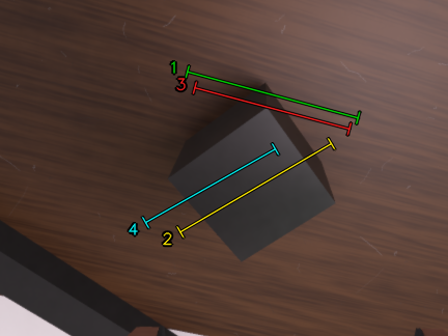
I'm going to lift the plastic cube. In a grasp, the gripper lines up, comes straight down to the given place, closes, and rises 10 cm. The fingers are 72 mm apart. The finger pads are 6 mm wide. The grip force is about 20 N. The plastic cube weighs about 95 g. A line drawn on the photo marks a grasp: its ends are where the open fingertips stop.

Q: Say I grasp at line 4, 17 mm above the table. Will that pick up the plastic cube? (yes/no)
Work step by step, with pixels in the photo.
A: Open fingertips: [145, 222] and [275, 149]
Way in: a finger hits the plastic cube at [283, 177].
Answer: no
